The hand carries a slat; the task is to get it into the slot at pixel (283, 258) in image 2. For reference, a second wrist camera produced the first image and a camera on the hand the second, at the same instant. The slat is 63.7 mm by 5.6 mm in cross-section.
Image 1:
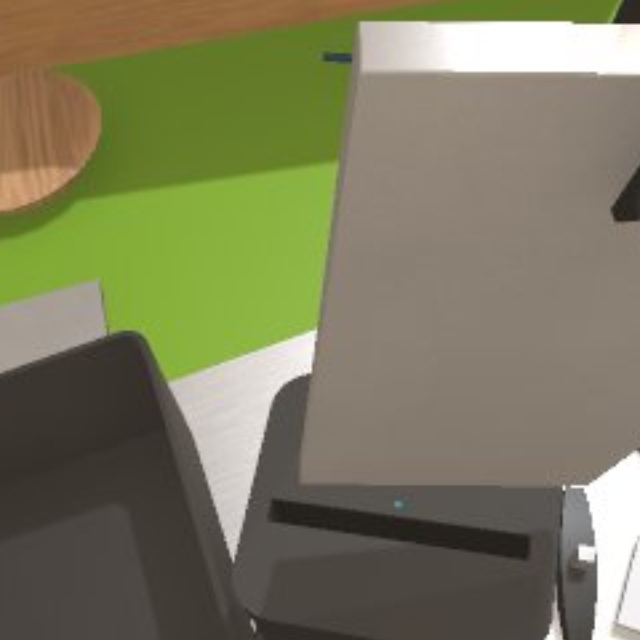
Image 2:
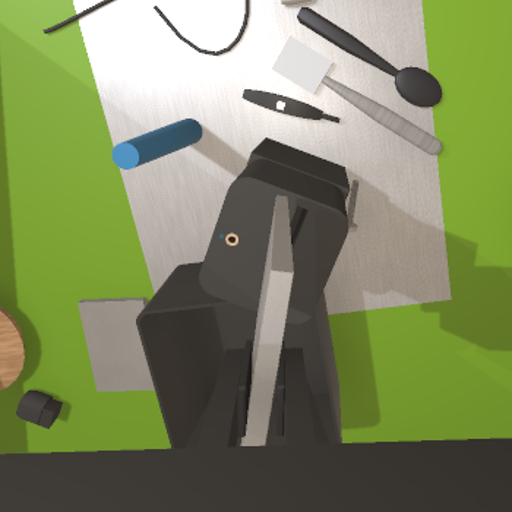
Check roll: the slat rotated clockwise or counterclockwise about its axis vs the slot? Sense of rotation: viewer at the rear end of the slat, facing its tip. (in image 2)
counterclockwise
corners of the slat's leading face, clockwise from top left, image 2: [276, 195], [287, 196], [268, 316], [257, 314]
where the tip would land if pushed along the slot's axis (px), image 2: [276, 240]

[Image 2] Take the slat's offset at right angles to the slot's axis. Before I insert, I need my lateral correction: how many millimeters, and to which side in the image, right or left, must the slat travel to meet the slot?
6.0 mm, right

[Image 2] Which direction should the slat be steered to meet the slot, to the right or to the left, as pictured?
It should be steered to the right.

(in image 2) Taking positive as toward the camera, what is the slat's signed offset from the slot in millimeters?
+9.6 mm
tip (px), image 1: [442, 473]

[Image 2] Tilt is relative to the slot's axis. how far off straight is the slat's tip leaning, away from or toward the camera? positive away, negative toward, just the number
+8°

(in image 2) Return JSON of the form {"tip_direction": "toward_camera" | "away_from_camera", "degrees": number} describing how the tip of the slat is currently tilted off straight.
{"tip_direction": "away_from_camera", "degrees": 8}
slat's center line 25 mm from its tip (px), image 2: [270, 275]
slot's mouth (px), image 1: [394, 527]
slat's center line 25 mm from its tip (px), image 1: [475, 427]
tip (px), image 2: [272, 256]

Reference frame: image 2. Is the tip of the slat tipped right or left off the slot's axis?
left
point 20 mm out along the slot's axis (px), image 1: [397, 495]

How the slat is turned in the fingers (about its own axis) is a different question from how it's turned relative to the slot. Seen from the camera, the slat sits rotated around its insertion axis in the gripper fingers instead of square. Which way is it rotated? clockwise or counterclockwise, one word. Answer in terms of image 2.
clockwise
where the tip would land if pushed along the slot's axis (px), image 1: [434, 507]

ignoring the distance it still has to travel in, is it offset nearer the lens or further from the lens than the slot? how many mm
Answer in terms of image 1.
further from the lens, 7.2 mm

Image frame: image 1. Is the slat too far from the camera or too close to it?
Too far from the camera, by 7.2 mm.
